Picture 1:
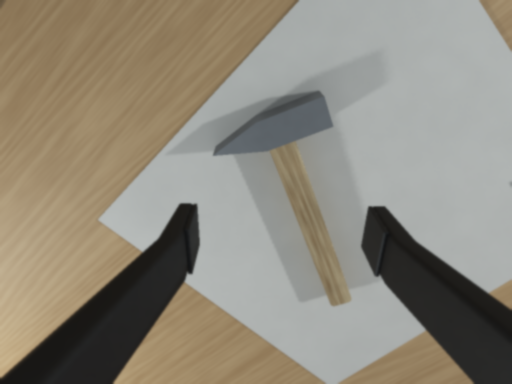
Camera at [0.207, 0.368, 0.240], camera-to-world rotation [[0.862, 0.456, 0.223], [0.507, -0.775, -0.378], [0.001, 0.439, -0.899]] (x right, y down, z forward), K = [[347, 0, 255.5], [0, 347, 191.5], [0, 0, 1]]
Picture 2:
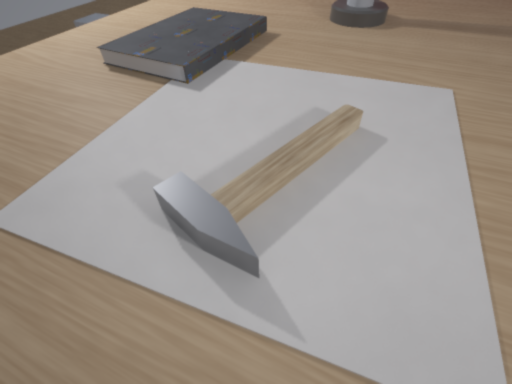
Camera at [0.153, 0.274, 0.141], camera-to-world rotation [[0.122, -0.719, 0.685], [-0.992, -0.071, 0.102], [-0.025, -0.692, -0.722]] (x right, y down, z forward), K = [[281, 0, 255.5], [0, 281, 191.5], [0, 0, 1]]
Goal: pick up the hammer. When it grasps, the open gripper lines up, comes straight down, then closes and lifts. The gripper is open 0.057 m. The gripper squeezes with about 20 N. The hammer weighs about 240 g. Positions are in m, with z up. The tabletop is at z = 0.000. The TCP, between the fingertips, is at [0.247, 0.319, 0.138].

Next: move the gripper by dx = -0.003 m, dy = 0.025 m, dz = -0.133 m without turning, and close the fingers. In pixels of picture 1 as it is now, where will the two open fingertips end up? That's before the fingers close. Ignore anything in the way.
[241, 89] and [328, 90]

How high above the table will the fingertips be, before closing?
0.005 m

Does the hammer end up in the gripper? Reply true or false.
false
